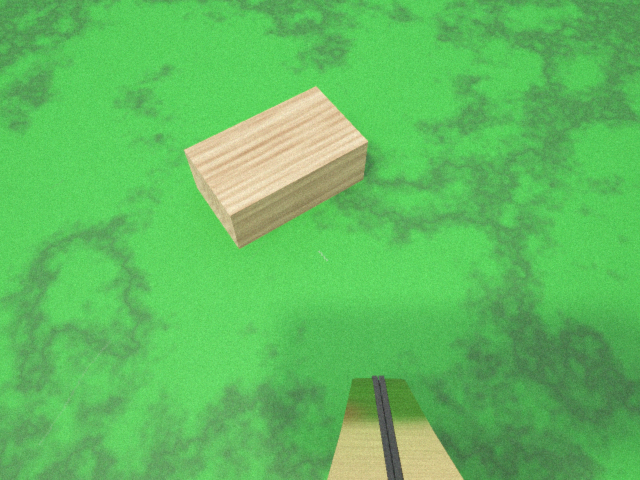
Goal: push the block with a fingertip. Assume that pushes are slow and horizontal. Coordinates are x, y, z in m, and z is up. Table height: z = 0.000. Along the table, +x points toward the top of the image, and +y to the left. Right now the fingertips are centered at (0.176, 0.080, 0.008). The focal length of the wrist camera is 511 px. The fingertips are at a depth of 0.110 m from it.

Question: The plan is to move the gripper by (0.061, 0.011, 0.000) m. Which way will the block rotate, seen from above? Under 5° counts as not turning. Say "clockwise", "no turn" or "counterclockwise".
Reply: counterclockwise
